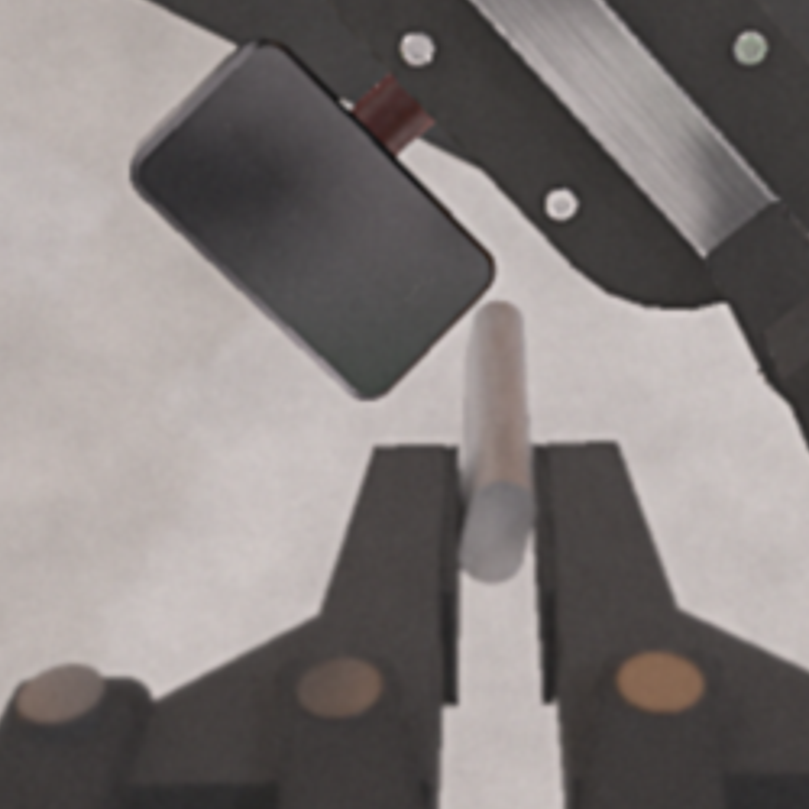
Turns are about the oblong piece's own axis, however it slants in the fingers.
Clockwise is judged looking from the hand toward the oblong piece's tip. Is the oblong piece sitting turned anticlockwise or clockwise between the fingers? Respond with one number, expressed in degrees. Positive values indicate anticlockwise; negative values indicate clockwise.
-12
